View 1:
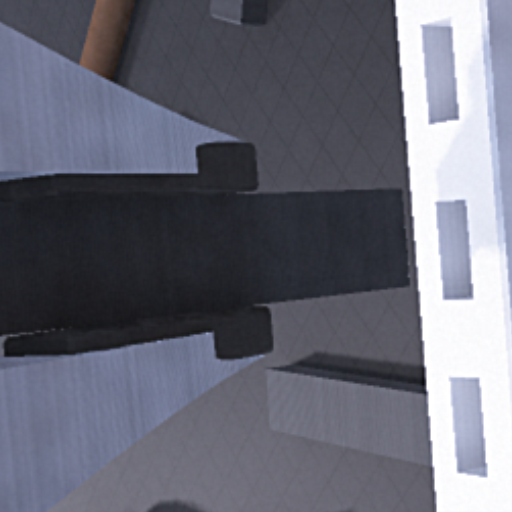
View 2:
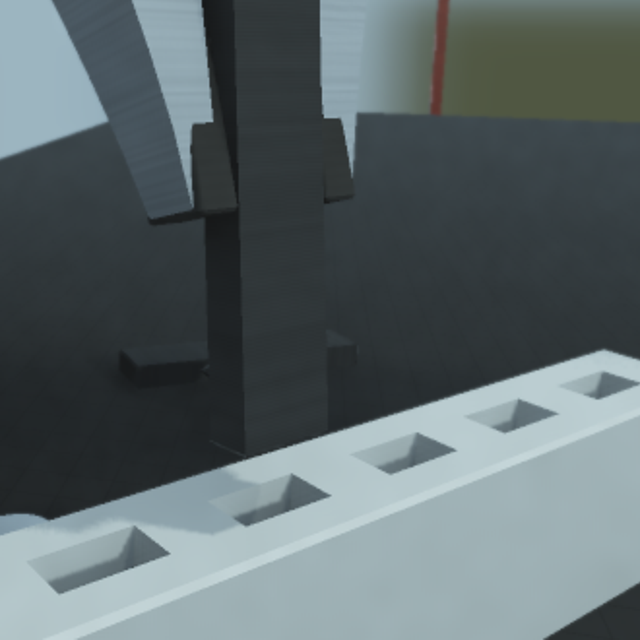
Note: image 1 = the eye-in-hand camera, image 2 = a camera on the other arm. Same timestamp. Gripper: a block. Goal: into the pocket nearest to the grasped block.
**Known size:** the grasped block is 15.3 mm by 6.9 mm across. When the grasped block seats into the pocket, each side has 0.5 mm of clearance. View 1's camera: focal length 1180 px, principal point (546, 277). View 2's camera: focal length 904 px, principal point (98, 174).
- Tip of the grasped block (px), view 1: (394, 238)
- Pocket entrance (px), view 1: (454, 250)
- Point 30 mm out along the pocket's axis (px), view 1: (295, 265)
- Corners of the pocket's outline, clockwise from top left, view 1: (434, 201), (465, 198), (474, 300), (442, 300)
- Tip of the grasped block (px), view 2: (270, 440)
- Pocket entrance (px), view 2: (270, 498)
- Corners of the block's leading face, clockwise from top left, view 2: (218, 445), (291, 423), (320, 434), (245, 457)
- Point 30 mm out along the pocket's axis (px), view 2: (281, 293)
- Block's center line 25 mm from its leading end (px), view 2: (265, 258)
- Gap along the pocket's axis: 10 mm
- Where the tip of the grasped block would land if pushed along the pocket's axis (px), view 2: (266, 510)
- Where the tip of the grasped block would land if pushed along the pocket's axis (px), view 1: (444, 234)
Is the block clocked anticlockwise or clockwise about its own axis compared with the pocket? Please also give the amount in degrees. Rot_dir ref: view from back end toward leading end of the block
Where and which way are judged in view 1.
Anticlockwise, 0.4 deg
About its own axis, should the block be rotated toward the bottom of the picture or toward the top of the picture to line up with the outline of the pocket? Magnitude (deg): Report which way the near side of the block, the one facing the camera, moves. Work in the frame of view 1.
Down, 0.4 deg
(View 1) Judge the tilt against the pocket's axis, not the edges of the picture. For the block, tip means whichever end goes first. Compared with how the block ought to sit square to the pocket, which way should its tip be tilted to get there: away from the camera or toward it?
Toward it
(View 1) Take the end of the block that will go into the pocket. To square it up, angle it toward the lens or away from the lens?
Toward the lens
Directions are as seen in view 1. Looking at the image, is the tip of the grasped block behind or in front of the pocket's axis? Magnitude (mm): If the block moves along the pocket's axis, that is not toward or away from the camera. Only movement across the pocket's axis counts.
Behind, 2 mm
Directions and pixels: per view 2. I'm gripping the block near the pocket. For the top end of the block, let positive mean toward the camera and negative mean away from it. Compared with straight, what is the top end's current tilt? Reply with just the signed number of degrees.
-3.9
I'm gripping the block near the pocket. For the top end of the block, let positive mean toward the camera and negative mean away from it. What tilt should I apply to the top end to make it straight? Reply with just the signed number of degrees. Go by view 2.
3.9
